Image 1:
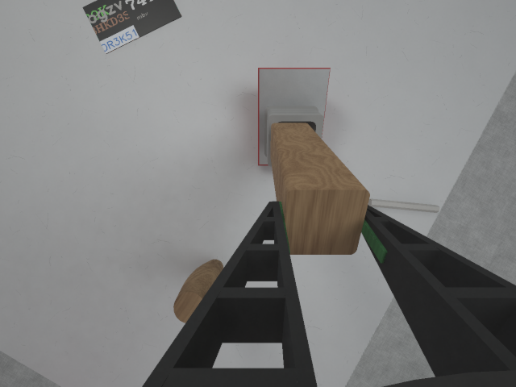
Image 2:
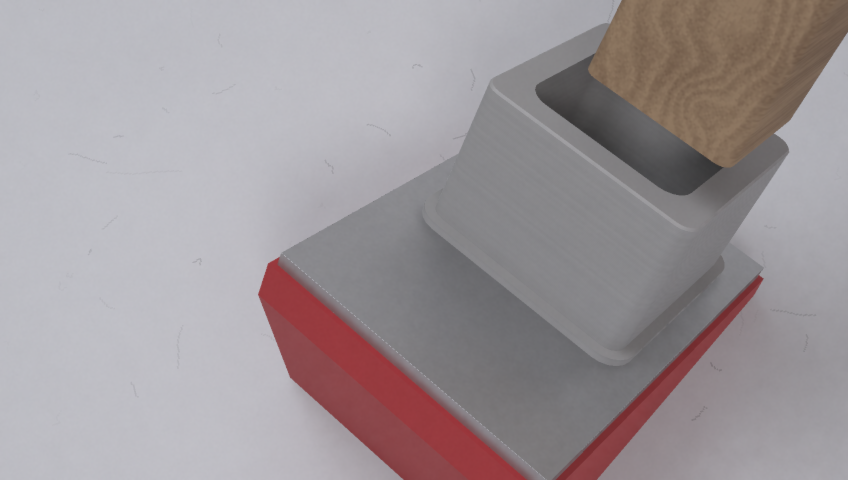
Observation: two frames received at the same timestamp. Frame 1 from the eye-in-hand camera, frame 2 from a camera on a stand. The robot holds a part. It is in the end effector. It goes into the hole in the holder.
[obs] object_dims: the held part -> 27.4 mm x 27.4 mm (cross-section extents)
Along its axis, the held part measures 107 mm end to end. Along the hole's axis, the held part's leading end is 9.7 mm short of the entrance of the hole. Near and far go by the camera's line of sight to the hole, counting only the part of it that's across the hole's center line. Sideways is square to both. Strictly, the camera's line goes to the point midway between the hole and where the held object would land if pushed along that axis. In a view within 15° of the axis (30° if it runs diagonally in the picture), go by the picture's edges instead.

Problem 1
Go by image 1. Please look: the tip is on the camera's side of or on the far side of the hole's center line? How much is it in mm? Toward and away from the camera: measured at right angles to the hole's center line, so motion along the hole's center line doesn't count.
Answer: 5.0 mm to the camera's side
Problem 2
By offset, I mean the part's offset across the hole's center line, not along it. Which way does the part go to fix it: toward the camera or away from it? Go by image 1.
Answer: Away from the camera, 5.0 mm.
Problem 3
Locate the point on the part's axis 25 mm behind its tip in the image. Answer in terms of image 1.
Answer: (293,152)
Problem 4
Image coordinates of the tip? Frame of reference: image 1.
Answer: (289,141)
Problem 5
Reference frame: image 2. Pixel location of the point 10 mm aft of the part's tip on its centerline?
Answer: (721,42)
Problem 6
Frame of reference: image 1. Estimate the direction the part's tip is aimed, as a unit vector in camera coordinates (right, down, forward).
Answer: [0.00, -0.46, 0.89]
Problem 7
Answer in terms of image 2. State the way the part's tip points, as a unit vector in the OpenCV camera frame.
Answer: [-0.31, 0.71, 0.64]
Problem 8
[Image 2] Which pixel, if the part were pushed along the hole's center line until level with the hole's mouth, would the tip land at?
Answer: (665,139)
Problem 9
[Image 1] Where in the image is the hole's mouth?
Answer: (294,141)
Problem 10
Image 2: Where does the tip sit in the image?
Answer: (692,93)
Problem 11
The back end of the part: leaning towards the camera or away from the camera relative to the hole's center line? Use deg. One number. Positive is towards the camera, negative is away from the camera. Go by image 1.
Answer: 0
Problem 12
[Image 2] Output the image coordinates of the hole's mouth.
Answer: (646,115)
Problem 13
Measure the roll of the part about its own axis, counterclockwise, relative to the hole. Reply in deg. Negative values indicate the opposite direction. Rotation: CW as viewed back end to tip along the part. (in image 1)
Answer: 0
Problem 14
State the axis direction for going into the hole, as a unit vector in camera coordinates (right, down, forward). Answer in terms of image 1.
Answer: [0.00, -0.46, 0.89]
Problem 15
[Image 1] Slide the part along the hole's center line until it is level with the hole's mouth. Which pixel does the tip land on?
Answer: (287,138)
